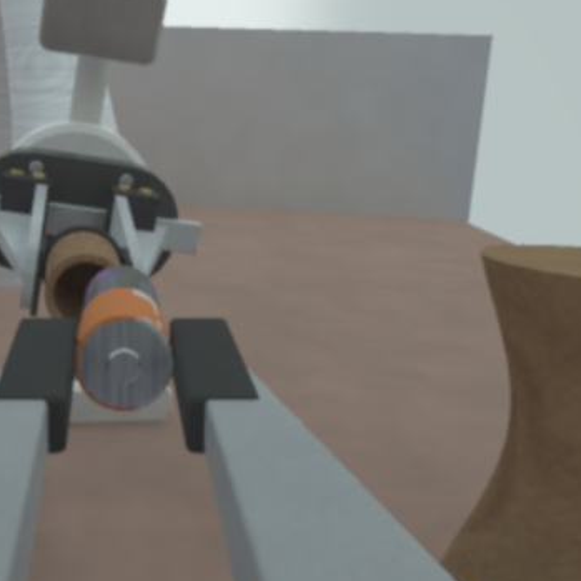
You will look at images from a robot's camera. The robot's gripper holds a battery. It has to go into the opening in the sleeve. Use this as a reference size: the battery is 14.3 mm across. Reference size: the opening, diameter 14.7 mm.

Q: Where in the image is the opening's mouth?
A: (86, 294)

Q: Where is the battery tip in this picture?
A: (121, 300)

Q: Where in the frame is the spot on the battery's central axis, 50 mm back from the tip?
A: (123, 364)

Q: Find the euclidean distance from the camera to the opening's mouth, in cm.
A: 20.2 cm

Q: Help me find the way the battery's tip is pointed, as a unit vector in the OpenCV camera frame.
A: [0.00, -0.20, 0.98]

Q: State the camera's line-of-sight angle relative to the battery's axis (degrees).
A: 10.5°

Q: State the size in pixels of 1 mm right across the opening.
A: 4.4

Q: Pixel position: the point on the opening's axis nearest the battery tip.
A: (89, 324)

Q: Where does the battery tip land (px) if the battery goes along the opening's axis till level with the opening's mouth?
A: (114, 274)

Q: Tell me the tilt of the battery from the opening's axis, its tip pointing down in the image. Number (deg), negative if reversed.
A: 3.3

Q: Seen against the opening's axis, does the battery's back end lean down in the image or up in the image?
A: Up

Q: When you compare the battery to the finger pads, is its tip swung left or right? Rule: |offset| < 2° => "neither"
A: neither

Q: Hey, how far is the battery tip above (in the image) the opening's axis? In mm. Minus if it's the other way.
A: 4.7

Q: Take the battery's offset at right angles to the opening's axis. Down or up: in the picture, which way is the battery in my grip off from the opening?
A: up

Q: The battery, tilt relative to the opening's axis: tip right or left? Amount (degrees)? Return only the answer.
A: Right, 3.3°
